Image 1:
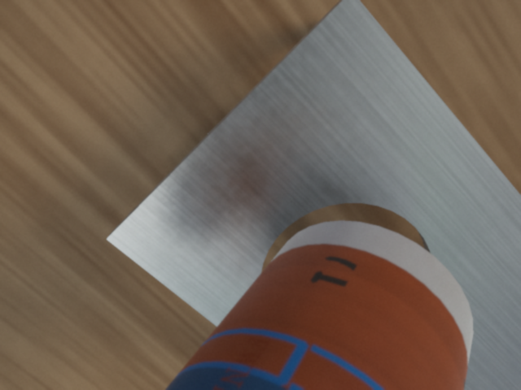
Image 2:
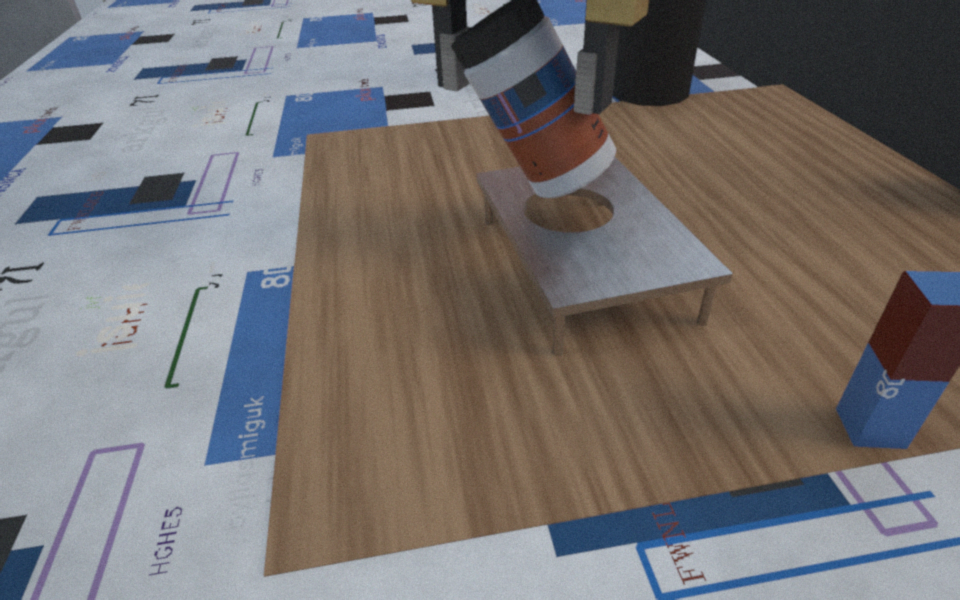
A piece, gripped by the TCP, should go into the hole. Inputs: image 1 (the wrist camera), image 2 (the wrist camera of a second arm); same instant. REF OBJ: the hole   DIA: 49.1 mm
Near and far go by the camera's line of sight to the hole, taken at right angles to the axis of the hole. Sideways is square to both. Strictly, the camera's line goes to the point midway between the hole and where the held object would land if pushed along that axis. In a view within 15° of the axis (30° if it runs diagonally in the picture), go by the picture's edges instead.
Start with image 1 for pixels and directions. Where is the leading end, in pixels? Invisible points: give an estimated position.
[365, 301]

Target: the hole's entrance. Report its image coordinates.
[346, 282]

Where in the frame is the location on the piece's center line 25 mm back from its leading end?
[327, 382]

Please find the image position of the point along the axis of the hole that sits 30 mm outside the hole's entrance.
[372, 357]

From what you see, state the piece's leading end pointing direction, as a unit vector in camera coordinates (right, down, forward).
[0.48, -0.45, 0.75]

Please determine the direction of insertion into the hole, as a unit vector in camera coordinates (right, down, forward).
[-0.01, -0.36, 0.93]

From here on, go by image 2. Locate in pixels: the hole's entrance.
[568, 208]

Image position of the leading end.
[576, 173]

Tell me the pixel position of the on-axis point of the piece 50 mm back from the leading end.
[530, 90]

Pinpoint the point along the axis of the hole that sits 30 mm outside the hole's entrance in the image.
[571, 157]

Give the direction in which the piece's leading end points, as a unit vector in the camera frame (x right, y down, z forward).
[0.53, 0.73, 0.43]

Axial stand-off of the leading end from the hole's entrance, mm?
18.4 mm

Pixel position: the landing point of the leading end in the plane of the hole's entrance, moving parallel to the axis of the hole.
[574, 203]

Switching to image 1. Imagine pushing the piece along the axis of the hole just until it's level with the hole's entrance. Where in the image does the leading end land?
[350, 262]

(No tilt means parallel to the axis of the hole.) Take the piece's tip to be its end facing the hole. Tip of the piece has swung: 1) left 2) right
2

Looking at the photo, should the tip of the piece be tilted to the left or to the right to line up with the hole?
To the left.

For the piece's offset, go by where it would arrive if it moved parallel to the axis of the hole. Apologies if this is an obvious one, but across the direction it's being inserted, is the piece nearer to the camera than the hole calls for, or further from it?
nearer

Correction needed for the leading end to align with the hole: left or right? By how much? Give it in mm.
left, 3.0 mm

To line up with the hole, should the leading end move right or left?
left

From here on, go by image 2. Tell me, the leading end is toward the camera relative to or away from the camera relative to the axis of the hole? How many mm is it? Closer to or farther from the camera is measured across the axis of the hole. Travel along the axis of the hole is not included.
away, 5.7 mm

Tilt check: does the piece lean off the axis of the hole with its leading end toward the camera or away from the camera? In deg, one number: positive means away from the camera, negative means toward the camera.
-3

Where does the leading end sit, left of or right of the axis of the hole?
right
